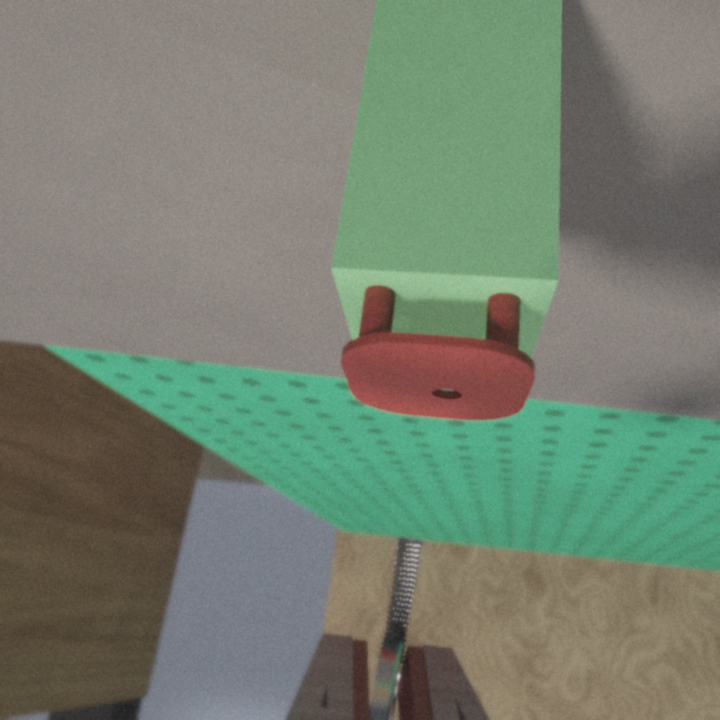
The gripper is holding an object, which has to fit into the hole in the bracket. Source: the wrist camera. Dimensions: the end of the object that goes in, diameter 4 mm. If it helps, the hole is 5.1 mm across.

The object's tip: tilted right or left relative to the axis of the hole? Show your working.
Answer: Tip at [410, 539]
20 mm back along its center line: [385, 699]
If it were straight, that would be at [394, 702]
The difference has a component of 9.9 px left
At about 7.94 px/mm, that's 9.9 / 7.94 = 1.2 mm
Its back end leans asin(1.2 / 20) = 3° that way, so its tip points right
=> right
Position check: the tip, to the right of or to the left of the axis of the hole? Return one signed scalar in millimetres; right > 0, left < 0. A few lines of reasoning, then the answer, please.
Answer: Tip at [410, 539], hole at [446, 394]
Gap along the axis ≈ 25.9 mm
Pushed straight in, it lands at [427, 366]
Its miss has a component of 21.9 px left
Scale that way ≈ 6.24 px/mm
Offset = 21.9 / 6.24 = 3.5 mm
=> -3.5
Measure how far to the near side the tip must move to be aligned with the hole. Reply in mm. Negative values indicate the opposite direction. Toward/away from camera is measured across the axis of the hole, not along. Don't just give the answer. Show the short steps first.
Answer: Tip at [410, 539], hole at [446, 394]
Gap along the axis ≈ 25.9 mm
Pushed straight in, it lands at [427, 366]
Its miss has a component of 26.0 px to the near side
Scale that way ≈ 2.2 px/mm
Offset = 26.0 / 2.2 = 11.8 mm
=> -11.8
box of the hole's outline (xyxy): [431, 388, 461, 399]
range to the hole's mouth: 10.9 cm
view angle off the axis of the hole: 70°
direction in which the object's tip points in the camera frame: [0.19, -0.92, 0.35]
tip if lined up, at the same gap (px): [433, 551]
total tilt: 4°
